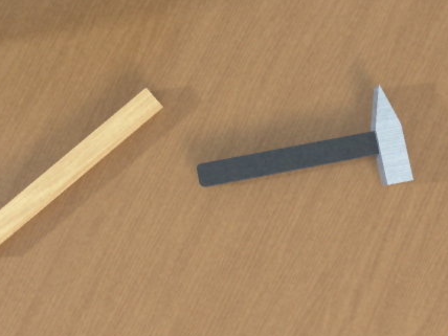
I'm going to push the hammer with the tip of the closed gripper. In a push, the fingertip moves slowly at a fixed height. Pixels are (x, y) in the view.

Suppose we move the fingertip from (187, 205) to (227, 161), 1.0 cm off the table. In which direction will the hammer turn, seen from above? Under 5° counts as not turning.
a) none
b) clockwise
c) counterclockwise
b
